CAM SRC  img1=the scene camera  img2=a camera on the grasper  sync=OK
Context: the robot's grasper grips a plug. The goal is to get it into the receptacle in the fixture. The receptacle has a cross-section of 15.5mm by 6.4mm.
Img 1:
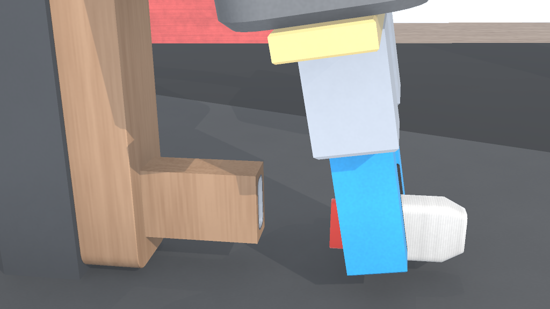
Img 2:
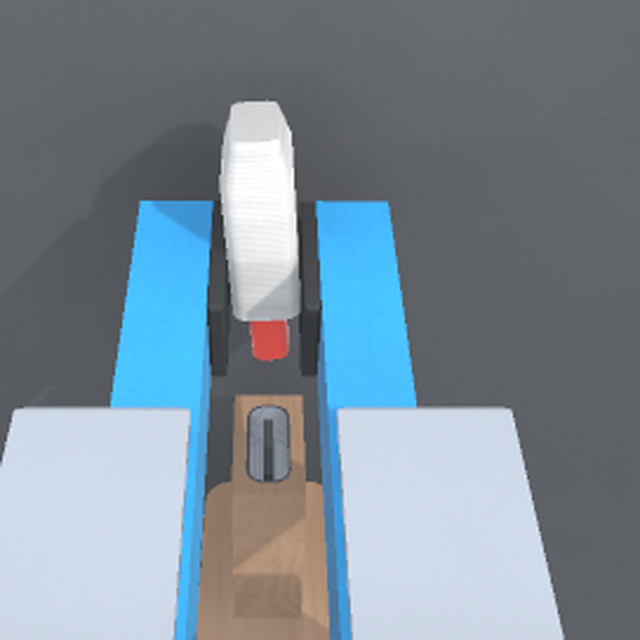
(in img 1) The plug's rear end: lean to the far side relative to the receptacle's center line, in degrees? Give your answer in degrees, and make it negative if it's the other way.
4

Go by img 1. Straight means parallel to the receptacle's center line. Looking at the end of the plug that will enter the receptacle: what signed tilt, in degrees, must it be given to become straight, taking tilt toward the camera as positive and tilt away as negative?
-4°

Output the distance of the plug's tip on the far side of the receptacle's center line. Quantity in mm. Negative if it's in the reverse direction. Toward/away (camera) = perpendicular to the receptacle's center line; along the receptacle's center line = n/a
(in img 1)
2.1

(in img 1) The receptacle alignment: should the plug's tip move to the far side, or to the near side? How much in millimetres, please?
2.1 mm to the near side

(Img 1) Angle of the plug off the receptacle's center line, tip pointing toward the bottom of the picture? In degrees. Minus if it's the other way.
0

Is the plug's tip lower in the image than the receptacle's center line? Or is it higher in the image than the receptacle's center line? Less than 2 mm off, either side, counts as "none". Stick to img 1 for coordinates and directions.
Lower

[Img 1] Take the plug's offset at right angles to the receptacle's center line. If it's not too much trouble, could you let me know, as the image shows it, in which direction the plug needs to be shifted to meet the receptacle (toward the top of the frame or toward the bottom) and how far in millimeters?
Toward the top of the frame, 5.0 mm

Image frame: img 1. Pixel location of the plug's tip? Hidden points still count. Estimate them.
[330, 223]

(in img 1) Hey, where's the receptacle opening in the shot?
[260, 202]

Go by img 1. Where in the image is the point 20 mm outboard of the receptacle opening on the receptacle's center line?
[328, 205]

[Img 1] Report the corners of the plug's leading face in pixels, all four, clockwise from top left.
[331, 196], [329, 241], [329, 250], [331, 204]

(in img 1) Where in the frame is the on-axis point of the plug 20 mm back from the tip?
[399, 227]

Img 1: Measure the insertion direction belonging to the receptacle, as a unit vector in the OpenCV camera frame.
[-0.99, -0.04, 0.16]

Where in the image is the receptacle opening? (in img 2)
[268, 442]

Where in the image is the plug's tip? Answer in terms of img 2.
[270, 329]

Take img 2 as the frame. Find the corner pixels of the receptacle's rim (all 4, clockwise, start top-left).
[250, 407], [286, 407], [288, 480], [249, 480]

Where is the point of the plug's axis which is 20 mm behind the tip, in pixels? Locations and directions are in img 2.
[262, 227]

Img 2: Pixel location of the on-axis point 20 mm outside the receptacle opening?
[269, 356]

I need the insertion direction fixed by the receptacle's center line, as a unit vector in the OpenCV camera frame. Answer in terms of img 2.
[-0.01, 0.84, 0.55]

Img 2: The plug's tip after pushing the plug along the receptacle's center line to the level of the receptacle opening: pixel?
[269, 417]

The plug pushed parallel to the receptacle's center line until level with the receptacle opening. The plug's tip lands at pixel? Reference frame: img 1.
[260, 219]
